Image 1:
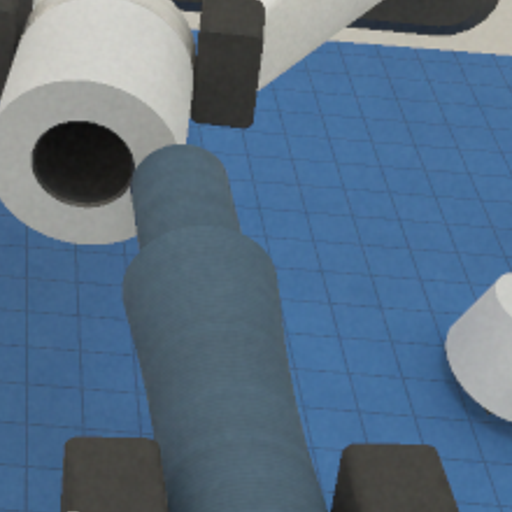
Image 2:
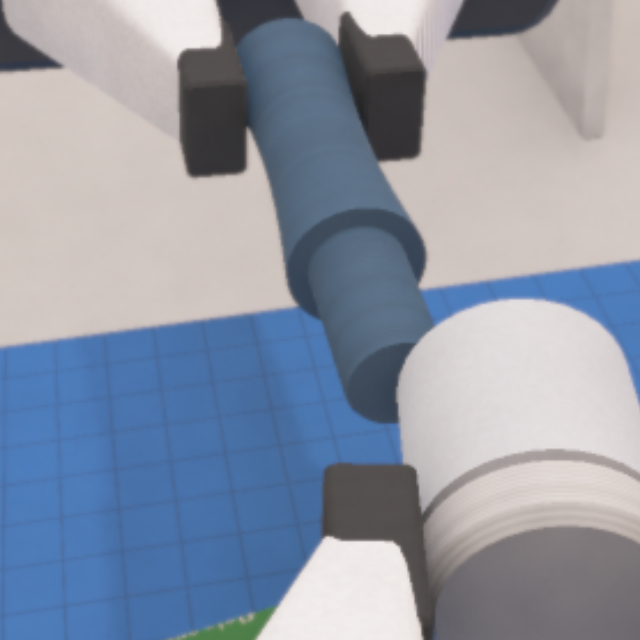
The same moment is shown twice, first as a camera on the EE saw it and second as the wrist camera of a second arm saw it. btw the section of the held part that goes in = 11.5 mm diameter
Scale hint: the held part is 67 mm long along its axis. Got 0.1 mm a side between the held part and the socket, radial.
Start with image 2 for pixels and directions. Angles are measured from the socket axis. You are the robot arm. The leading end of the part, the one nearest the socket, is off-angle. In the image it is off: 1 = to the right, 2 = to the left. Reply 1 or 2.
1
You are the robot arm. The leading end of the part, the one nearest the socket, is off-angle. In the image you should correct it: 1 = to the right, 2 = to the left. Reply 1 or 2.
2
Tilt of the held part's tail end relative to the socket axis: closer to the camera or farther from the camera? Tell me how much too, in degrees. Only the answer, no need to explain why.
Closer, 3 degrees
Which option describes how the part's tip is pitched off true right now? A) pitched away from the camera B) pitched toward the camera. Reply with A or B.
A
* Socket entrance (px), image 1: [82, 164]
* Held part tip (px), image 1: [178, 182]
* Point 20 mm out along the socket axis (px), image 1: [59, 266]
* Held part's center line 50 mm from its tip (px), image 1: [239, 496]
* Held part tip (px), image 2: [399, 384]
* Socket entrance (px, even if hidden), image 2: [512, 391]
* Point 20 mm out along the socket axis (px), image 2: [489, 275]
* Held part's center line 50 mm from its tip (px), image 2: [307, 132]
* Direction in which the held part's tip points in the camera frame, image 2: [0.17, 0.52, -0.84]
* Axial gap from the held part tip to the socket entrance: 1.1 mm
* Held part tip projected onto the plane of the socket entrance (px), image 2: [399, 391]
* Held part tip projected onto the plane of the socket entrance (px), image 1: [179, 177]
